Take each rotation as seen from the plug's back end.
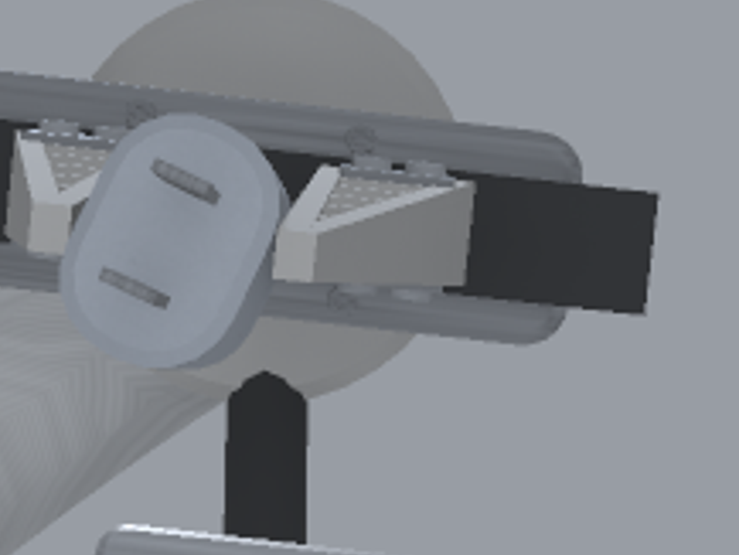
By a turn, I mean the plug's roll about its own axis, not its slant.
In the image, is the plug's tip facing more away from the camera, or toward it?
toward
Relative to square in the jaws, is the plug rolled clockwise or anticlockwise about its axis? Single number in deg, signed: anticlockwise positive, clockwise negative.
19.1
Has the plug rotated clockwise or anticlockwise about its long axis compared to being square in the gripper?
anticlockwise
